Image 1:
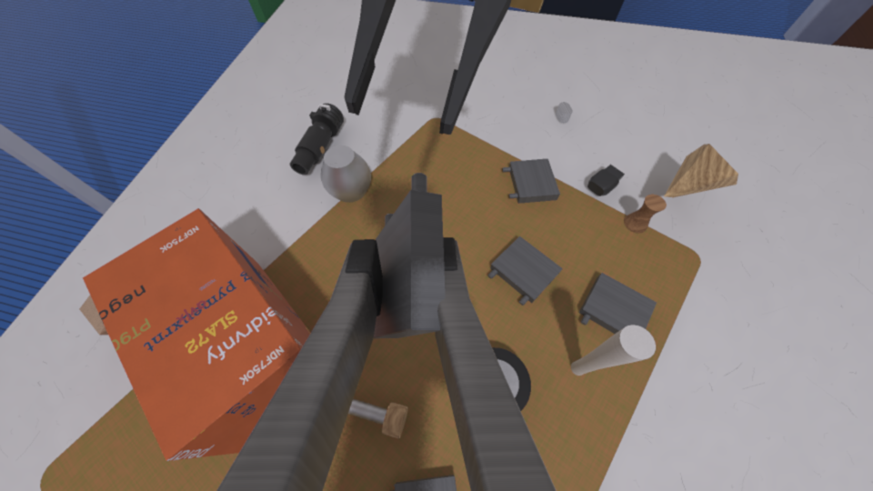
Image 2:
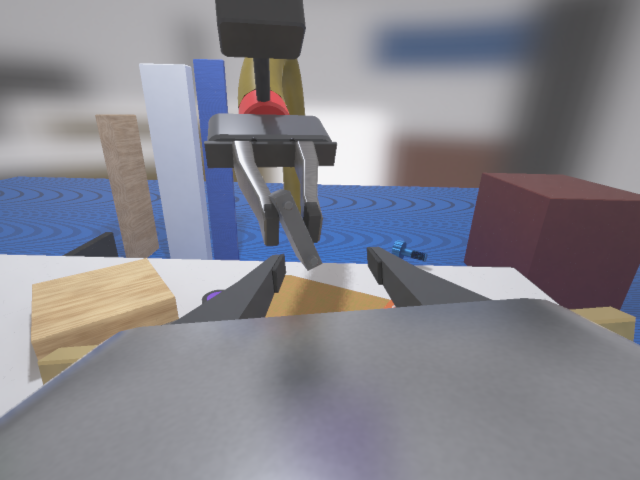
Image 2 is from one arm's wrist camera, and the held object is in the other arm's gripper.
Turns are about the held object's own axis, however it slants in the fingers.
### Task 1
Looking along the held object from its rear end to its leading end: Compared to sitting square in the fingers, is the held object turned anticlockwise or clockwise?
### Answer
clockwise

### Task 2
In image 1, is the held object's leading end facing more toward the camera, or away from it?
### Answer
away

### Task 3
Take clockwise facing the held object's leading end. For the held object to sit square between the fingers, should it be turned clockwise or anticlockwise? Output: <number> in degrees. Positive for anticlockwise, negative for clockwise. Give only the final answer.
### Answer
-22
